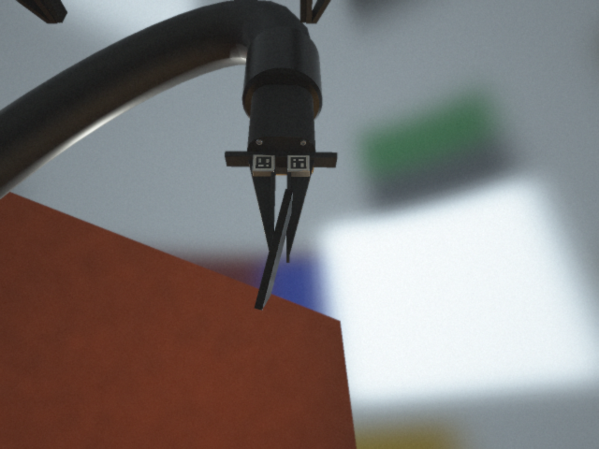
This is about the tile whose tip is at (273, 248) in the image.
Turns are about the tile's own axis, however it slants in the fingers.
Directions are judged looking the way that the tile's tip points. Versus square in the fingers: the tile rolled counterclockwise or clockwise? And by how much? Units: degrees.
14° counterclockwise

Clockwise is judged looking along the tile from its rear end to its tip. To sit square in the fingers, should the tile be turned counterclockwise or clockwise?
Clockwise
